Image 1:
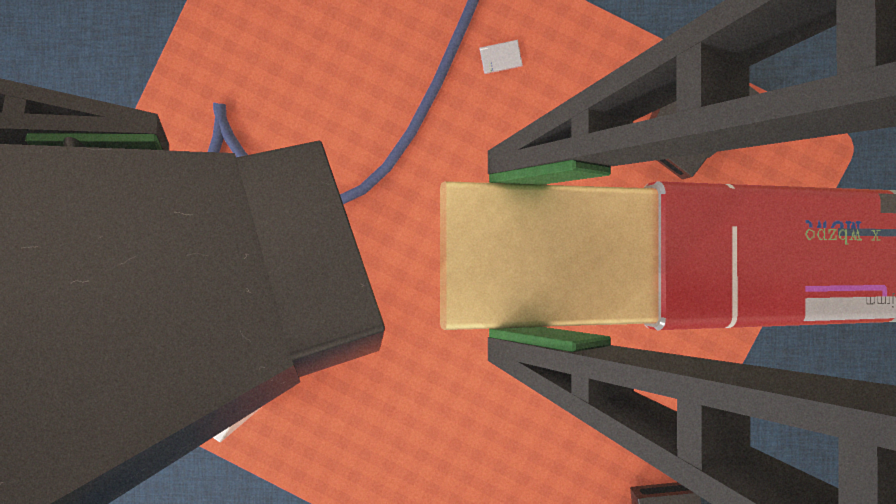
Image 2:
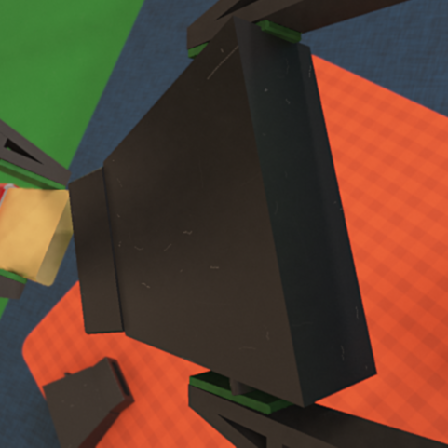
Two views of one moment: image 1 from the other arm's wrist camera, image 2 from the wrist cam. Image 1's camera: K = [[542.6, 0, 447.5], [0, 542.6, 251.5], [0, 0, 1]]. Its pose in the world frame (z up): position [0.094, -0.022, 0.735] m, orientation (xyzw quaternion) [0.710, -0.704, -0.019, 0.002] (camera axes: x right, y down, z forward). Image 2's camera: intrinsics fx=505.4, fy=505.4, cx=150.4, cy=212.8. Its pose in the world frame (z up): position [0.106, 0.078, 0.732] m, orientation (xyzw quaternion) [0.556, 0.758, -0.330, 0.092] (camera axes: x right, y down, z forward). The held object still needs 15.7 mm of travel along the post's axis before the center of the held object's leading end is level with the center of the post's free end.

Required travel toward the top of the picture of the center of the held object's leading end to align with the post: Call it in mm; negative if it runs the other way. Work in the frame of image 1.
-2
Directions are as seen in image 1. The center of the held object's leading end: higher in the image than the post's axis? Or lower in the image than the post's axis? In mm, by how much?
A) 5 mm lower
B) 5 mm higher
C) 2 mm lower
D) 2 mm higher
D
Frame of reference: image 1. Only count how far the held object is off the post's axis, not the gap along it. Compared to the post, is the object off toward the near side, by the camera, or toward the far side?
Toward the far side, 3 mm.
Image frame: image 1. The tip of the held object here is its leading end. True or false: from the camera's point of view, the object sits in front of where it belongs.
False
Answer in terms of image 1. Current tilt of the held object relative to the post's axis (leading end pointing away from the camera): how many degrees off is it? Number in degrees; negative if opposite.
4
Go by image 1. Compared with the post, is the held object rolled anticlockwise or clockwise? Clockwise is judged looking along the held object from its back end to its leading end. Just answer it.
anticlockwise
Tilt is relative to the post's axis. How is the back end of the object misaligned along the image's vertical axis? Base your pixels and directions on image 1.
Tilted down
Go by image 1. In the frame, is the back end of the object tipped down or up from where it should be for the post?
down
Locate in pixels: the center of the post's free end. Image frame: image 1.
(443, 255)
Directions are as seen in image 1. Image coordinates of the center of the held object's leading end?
(350, 245)
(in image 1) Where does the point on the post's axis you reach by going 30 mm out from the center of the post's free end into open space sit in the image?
(262, 255)
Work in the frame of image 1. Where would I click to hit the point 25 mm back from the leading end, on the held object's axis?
(199, 286)
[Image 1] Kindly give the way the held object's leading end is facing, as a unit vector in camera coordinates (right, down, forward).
[0.92, -0.26, 0.29]
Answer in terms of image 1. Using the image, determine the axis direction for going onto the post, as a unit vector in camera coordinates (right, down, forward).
[0.97, 0.00, 0.23]
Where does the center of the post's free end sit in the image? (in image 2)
(61, 237)
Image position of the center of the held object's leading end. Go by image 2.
(102, 255)
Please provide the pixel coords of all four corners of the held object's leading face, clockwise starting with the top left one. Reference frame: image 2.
(66, 182), (117, 185), (136, 325), (84, 335)
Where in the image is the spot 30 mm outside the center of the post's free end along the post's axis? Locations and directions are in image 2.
(129, 250)
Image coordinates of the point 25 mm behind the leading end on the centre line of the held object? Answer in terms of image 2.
(172, 236)
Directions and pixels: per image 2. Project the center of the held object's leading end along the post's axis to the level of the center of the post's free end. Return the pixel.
(69, 248)
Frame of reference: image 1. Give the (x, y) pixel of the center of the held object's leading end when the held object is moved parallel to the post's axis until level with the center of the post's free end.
(439, 246)
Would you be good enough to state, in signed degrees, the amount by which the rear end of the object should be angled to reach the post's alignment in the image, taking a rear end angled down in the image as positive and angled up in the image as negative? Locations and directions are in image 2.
+16°
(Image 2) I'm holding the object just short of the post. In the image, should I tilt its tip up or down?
Up
